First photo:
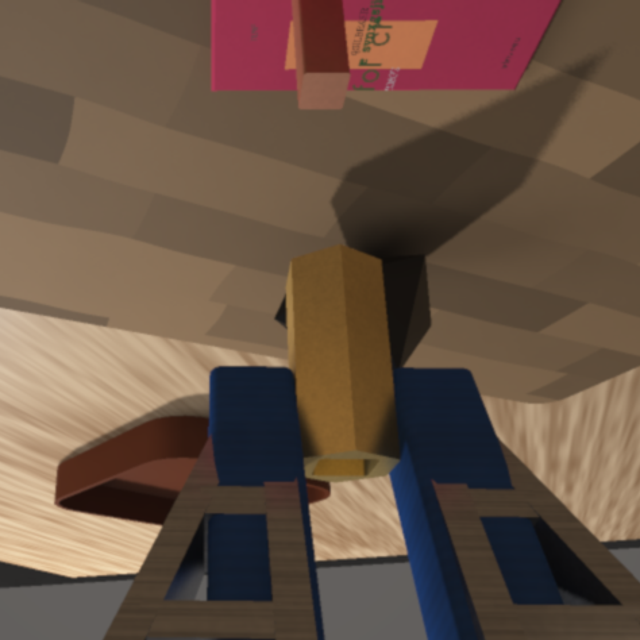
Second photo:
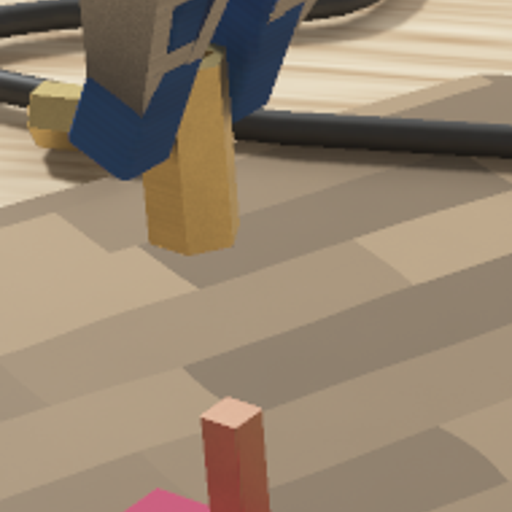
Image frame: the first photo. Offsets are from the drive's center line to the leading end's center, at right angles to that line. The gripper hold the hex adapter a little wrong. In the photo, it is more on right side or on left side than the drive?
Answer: Left side
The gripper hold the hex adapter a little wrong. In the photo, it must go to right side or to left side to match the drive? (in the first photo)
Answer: Right side
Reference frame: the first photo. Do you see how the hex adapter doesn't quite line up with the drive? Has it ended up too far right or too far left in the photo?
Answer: It's ended up too far left.
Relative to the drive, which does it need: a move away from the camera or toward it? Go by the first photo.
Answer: toward
